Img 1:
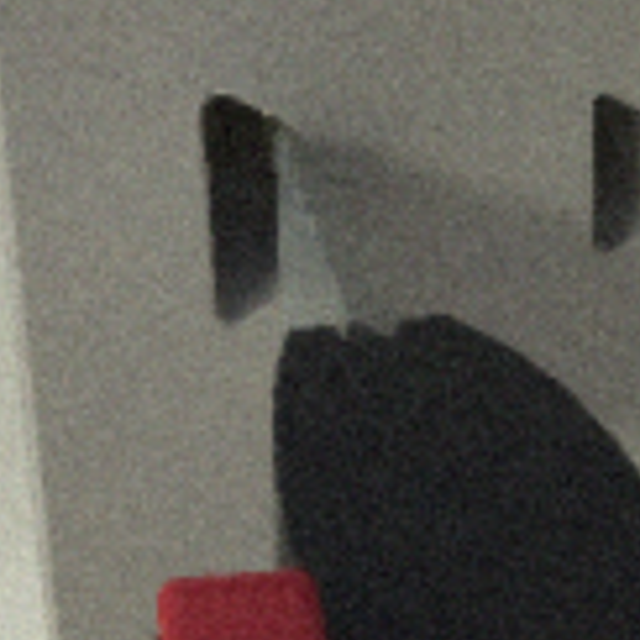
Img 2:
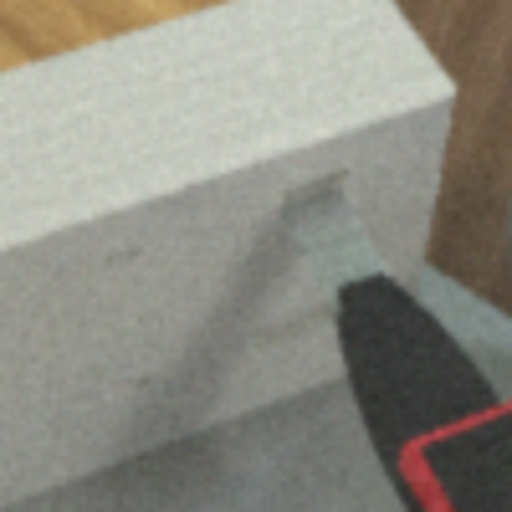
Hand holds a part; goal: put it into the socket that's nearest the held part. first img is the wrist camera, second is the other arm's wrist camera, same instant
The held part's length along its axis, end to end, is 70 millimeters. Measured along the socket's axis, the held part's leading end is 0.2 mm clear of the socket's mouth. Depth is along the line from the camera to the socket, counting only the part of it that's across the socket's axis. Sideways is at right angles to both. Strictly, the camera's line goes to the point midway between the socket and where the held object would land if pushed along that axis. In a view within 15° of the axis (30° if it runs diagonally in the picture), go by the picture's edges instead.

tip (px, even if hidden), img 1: (307, 225)
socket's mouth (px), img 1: (254, 209)
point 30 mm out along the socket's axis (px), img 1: (337, 536)
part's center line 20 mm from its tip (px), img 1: (383, 433)
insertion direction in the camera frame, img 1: [-0.12, -0.49, 0.86]
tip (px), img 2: (306, 202)
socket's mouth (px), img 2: (313, 189)
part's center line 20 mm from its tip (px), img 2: (369, 311)
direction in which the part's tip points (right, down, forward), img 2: [-0.39, -0.64, 0.67]
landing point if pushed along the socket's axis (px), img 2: (306, 202)
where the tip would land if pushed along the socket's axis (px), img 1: (307, 223)
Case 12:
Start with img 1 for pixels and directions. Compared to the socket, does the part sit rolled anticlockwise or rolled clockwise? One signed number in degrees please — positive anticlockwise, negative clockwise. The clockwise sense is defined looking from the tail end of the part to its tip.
-2
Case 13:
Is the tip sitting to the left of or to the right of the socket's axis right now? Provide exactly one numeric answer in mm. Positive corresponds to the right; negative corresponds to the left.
2.2
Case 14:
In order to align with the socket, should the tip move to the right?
no
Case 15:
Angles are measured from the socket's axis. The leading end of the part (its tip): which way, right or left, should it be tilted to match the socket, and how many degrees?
Right, 2°
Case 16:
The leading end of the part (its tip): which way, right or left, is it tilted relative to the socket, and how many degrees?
Left, 2°
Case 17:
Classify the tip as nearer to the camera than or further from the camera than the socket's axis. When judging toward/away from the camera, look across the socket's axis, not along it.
further
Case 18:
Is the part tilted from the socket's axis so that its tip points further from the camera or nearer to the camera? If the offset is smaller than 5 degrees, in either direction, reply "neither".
neither
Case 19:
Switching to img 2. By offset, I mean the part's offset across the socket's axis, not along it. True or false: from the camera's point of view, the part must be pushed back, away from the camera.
False
